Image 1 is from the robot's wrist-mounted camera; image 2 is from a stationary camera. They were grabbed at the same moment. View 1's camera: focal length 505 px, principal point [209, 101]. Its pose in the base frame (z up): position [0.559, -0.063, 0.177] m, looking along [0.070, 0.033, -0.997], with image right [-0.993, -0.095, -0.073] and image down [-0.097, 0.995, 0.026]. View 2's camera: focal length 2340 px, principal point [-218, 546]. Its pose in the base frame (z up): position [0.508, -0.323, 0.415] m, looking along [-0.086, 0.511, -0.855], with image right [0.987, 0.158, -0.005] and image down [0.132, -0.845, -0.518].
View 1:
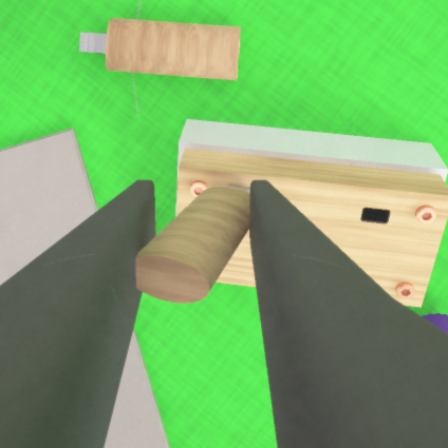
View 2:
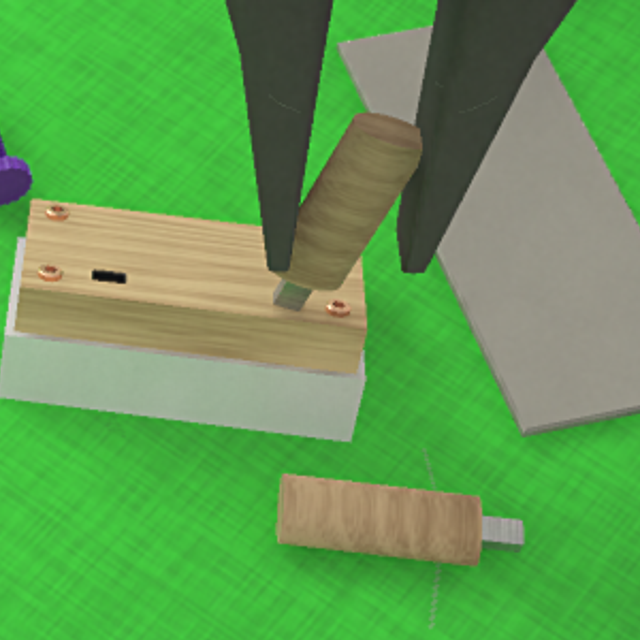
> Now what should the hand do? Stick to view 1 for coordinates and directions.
Swing the held part's rear end 10° to the right and 15° further from the camera, pivoting on its leading end. Turn it 4° clockwise, as seen from its rear end. Move the held part 32 mm to the right and 12 mm further from the camera. Then push it straight in.
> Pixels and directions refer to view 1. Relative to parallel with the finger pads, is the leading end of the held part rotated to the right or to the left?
right
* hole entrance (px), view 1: [375, 215]
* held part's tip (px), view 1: [239, 190]
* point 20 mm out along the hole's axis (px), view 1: [394, 271]
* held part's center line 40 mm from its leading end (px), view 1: [178, 264]
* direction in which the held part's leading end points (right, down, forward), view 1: [0.32, -0.15, 0.93]
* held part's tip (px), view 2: [285, 303]
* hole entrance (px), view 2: [109, 276]
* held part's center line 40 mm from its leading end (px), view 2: [378, 153]
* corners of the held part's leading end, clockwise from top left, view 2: [272, 293], [299, 301], [299, 312], [272, 304]
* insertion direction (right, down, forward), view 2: [-0.05, 0.79, 0.62]
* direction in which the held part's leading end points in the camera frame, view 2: [-0.25, 0.60, 0.76]
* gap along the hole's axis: 1 mm
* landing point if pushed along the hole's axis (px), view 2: [284, 307]
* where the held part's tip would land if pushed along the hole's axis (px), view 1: [239, 188]
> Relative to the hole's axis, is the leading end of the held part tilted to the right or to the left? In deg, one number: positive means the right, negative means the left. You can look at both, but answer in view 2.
-15
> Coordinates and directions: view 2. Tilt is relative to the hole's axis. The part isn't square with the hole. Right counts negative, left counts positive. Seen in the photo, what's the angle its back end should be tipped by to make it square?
15°
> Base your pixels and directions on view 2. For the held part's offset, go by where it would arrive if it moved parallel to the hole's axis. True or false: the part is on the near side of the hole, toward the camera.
True
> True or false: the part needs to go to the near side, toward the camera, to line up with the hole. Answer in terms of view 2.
False
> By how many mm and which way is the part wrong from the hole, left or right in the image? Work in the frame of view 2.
34 mm right
